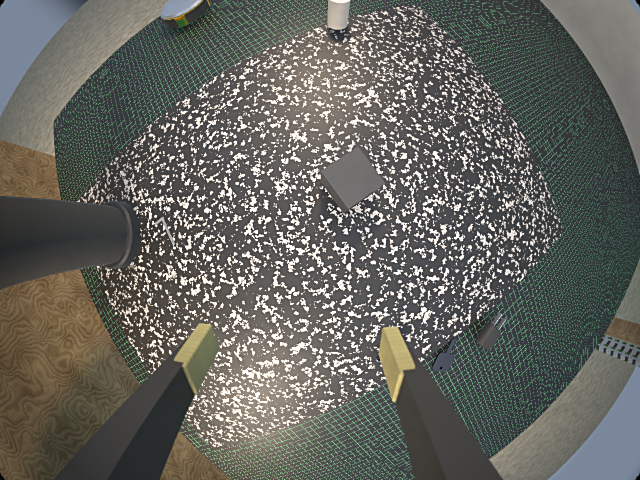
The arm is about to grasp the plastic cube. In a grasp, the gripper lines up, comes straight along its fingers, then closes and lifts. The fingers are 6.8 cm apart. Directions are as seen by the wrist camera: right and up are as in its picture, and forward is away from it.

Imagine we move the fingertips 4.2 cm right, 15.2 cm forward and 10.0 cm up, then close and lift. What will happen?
It's held firmly, and lifts cleanly.
